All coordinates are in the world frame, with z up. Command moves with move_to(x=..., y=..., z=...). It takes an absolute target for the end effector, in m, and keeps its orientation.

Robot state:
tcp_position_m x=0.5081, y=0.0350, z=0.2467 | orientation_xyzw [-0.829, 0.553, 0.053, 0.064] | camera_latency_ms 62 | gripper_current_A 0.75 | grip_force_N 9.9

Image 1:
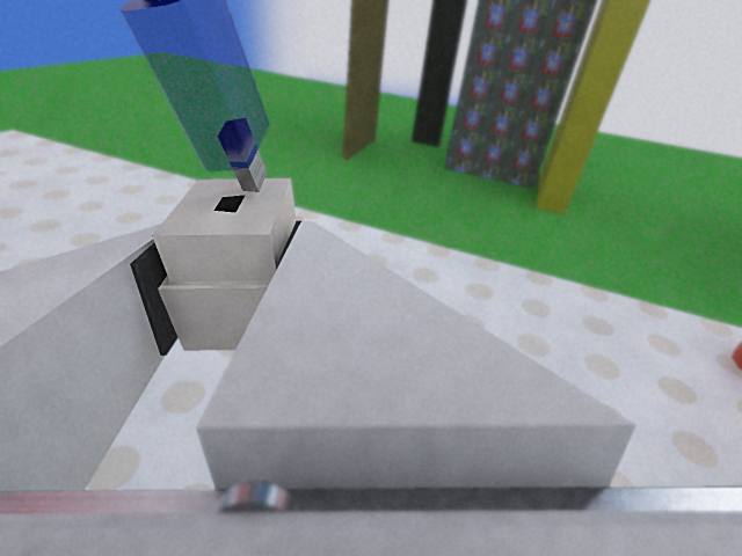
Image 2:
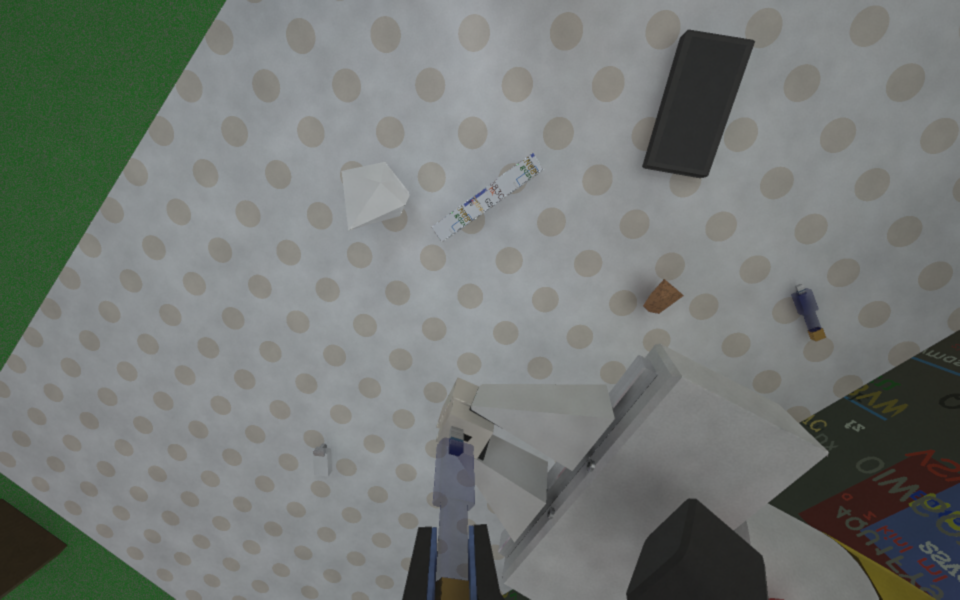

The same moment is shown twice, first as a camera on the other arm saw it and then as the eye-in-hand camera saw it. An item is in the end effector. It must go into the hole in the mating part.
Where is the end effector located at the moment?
x=0.5081, y=0.0350, z=0.2467

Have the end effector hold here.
move_to(x=0.5081, y=0.0350, z=0.2467)
